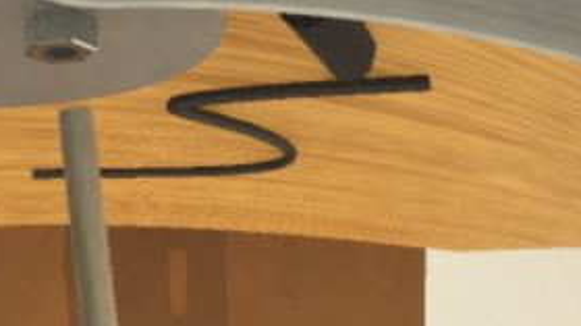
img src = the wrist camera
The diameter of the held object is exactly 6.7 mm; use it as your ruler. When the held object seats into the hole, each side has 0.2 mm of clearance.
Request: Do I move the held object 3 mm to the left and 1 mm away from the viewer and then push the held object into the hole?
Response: No. Tilt the held object's tail end 6 deg to the left, pivoting on its tip. Then make that move, and push it straight in.
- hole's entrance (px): [60, 53]
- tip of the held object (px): [75, 112]
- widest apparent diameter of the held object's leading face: 35 px
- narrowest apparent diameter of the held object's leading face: 10 px
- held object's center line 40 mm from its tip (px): [97, 314]
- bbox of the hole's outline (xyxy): [42, 47, 78, 59]
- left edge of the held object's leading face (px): [57, 114]
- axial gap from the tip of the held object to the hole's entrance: 13 mm
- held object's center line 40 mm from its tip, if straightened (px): [77, 316]
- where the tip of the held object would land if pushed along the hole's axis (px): [75, 50]
